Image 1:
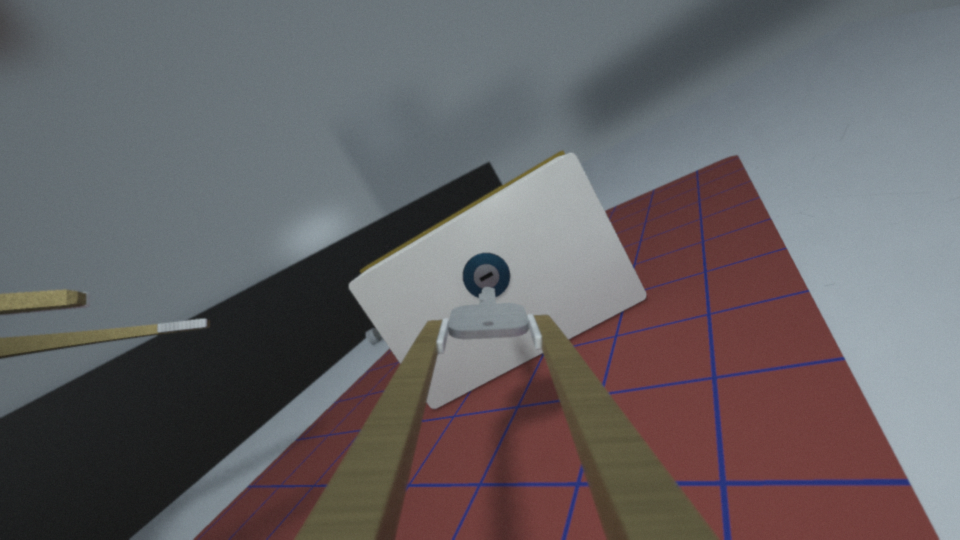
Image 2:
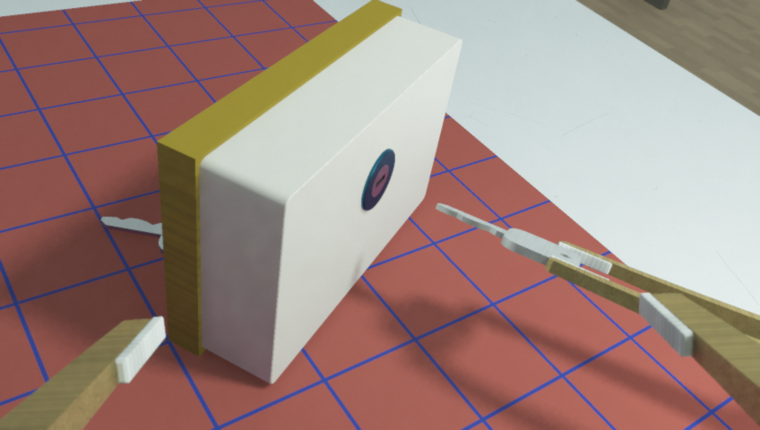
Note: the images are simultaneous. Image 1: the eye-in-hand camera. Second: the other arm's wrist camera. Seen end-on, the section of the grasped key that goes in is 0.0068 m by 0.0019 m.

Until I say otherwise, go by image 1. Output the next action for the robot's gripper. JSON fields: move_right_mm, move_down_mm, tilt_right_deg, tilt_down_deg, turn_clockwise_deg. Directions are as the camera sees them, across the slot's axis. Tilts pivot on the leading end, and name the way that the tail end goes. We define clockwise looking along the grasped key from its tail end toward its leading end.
{"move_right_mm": -0.1, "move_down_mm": -0.1, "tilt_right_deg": -1, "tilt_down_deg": 0, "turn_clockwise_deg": -27}
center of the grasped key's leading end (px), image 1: (486, 289)
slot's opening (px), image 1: (486, 276)
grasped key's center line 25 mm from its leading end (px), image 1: (487, 306)
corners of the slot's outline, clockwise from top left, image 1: (478, 278), (491, 271), (493, 275), (481, 282)
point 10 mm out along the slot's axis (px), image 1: (486, 281)
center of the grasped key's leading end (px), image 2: (437, 205)
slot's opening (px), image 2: (380, 180)
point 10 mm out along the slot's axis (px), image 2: (404, 191)
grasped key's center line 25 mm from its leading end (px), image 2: (502, 233)
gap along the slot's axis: 23.1 mm
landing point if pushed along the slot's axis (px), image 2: (380, 181)
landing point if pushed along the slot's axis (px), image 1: (486, 276)
